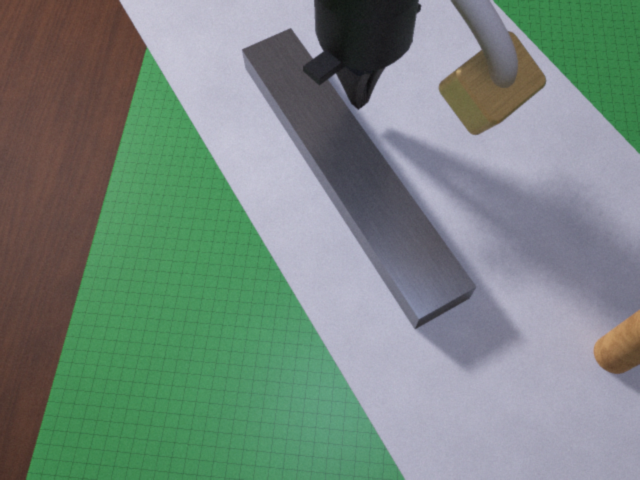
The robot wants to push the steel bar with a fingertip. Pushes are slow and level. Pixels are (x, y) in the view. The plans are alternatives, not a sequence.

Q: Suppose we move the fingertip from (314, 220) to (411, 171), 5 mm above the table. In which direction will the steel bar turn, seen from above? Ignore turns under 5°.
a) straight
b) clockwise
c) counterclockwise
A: c

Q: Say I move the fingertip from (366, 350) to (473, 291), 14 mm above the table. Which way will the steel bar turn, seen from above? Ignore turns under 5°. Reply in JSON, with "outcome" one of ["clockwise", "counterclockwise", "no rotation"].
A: {"outcome": "counterclockwise"}

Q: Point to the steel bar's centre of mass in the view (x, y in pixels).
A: (347, 164)

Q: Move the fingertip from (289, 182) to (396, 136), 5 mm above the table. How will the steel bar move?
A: It slides, and turns clockwise by about 30° (seen from above).

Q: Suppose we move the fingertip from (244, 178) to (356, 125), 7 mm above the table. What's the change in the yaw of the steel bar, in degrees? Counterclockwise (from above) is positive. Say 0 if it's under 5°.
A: -24

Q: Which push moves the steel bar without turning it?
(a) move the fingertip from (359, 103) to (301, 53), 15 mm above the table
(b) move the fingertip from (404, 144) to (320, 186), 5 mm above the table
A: (a)
